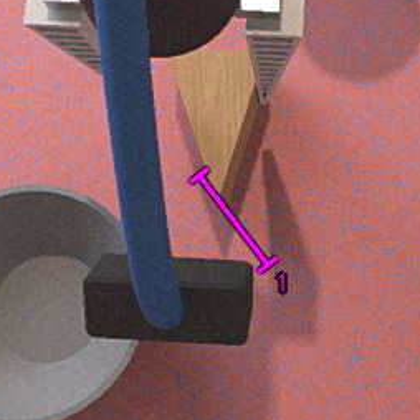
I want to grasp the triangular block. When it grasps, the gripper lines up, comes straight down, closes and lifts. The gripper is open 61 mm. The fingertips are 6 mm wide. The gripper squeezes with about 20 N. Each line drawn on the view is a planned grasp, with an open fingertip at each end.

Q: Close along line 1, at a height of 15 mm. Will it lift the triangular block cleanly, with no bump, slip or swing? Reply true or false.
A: false
